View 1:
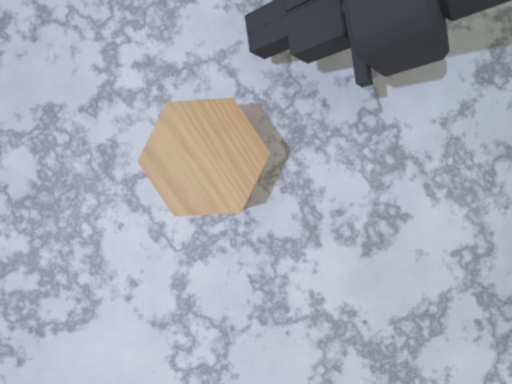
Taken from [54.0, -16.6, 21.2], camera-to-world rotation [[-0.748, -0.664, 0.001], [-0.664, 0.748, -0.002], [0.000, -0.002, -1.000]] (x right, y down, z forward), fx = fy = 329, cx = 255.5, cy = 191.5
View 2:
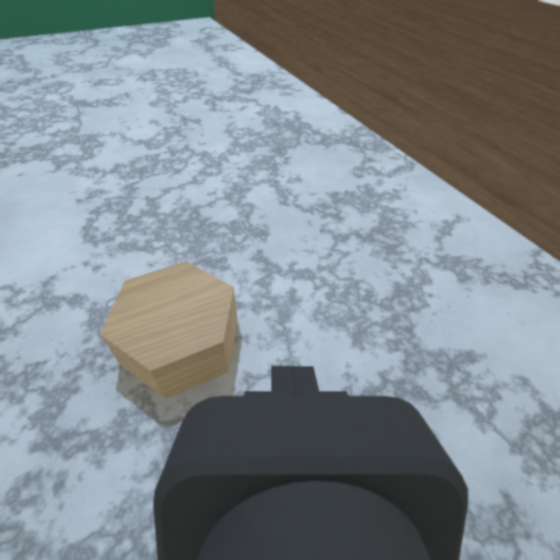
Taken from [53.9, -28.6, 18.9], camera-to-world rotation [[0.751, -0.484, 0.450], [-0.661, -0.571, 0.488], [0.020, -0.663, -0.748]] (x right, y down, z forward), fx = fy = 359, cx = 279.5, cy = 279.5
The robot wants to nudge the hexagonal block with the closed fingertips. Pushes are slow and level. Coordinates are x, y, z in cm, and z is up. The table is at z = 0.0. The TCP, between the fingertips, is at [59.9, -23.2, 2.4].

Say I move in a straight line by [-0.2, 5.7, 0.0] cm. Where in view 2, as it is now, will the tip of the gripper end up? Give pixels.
[221, 310]

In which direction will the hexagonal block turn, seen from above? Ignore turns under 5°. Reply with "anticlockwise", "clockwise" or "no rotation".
anticlockwise
